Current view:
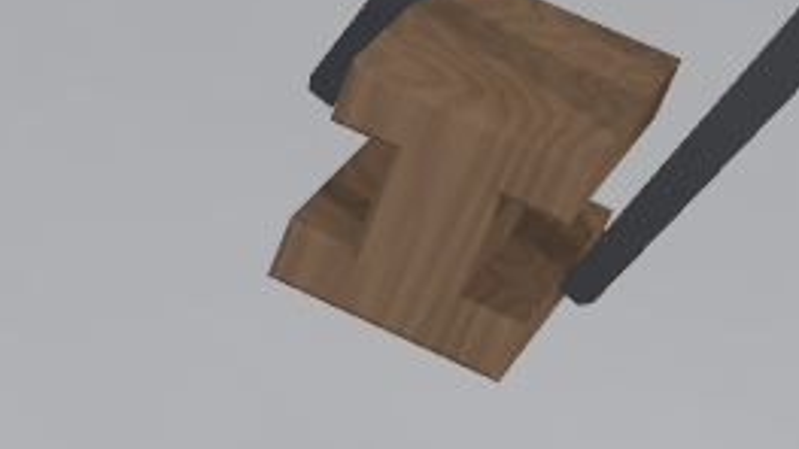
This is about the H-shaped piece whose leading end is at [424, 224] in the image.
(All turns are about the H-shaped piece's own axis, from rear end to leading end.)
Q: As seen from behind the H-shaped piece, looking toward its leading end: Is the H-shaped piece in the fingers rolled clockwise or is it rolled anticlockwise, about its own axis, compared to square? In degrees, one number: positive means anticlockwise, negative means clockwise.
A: -16
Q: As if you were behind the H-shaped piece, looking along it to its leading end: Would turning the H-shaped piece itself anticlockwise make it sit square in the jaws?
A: Yes
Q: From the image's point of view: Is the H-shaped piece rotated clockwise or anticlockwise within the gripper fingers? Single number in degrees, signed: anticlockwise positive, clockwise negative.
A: 16
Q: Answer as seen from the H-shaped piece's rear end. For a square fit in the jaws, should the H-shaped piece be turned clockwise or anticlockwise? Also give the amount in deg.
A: 16° anticlockwise
